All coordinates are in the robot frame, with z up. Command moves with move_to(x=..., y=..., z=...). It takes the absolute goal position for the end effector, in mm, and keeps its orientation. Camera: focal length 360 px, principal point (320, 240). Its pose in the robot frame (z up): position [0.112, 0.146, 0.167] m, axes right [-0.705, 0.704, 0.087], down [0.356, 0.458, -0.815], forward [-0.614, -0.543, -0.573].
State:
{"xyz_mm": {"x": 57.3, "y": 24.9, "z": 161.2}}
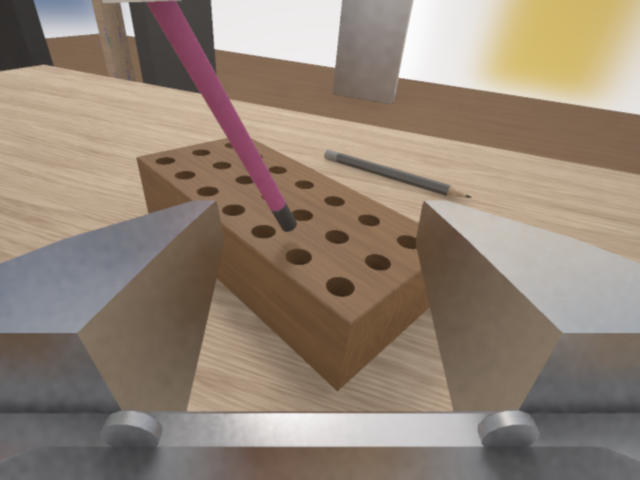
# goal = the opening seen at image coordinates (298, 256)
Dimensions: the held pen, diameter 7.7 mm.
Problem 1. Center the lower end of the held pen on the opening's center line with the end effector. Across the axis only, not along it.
move_to(x=63.0, y=37.6, z=161.2)
